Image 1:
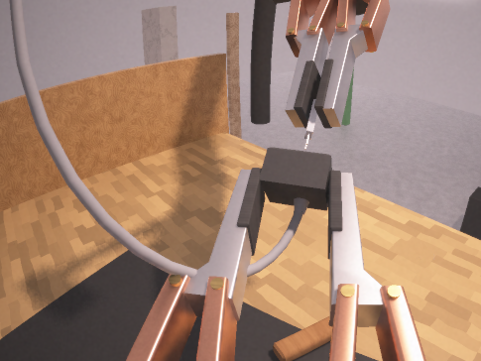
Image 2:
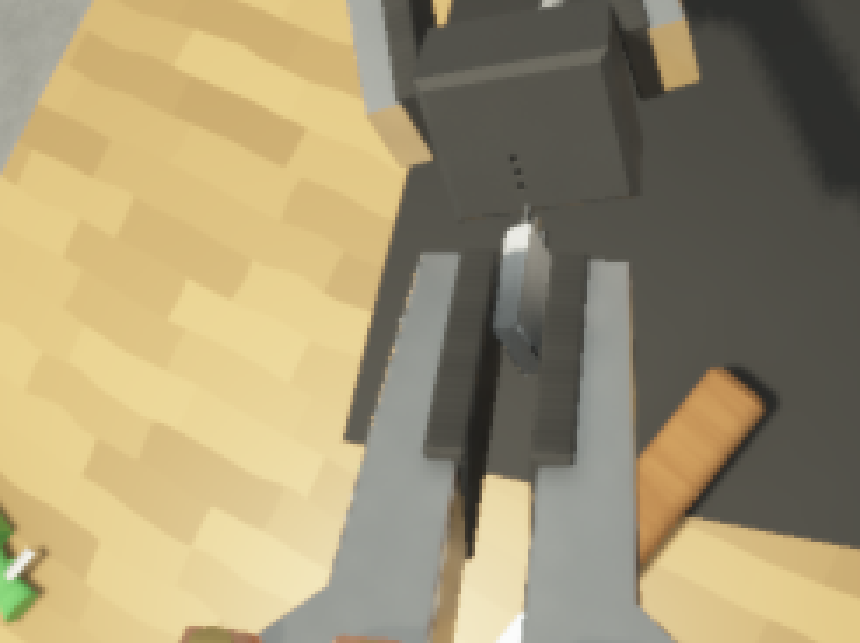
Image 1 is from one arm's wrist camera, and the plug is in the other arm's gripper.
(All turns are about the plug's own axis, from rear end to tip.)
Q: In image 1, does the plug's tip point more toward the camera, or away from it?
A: toward
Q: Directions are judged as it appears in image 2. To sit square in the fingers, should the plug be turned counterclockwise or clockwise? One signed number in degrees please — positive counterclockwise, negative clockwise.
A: -26
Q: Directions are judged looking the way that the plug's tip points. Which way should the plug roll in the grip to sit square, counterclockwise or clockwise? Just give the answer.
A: clockwise
